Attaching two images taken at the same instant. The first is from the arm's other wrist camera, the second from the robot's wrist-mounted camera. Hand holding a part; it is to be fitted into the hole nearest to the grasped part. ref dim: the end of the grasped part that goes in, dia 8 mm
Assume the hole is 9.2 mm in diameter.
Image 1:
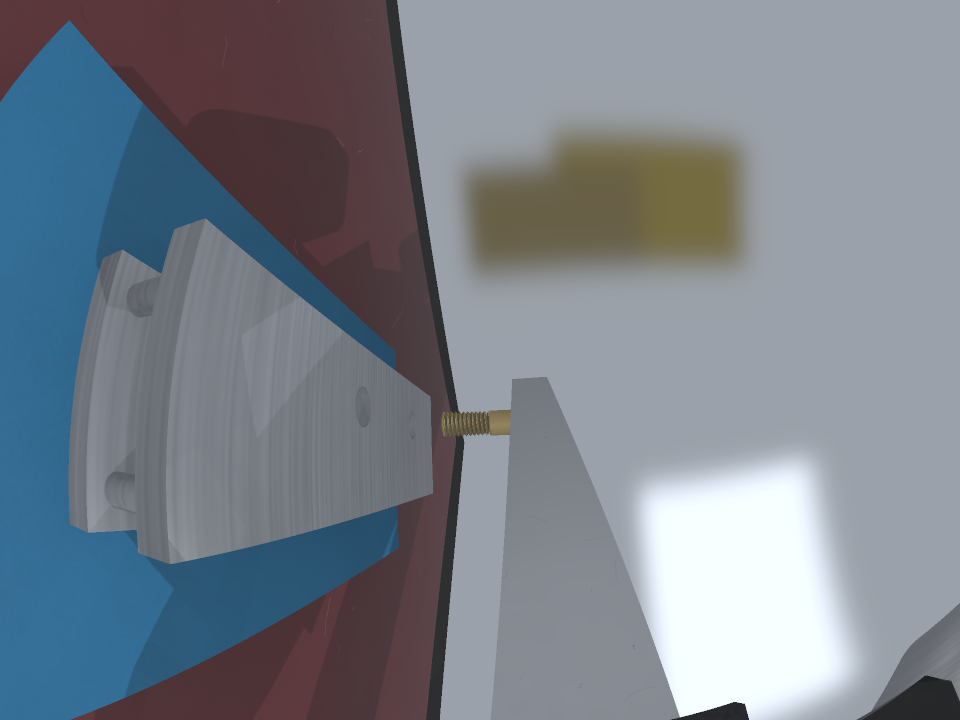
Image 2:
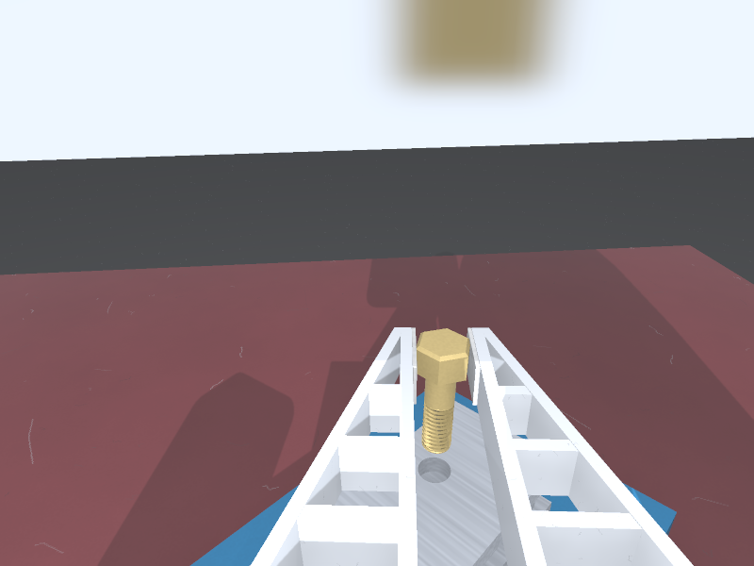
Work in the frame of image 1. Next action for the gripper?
It's lined up and straight, so push it straight in.
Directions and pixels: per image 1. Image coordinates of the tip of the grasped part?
x=443, y=424
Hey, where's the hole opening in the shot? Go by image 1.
x=412, y=424
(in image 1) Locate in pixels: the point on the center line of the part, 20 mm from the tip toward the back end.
x=507, y=422
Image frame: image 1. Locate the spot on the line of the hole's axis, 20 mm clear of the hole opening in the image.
x=475, y=422
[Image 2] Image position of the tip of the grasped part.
x=436, y=443
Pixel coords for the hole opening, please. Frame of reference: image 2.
x=434, y=469
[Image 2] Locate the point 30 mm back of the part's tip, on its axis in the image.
x=443, y=351
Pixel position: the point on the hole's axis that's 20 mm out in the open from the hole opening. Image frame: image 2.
x=437, y=414
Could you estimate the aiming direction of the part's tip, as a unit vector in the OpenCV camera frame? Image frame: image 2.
[0.00, 0.89, 0.45]
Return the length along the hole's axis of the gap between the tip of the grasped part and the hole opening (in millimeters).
10.1 mm
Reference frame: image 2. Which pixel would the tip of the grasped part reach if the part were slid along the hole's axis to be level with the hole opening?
x=434, y=470
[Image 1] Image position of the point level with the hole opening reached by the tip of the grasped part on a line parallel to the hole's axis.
x=412, y=425
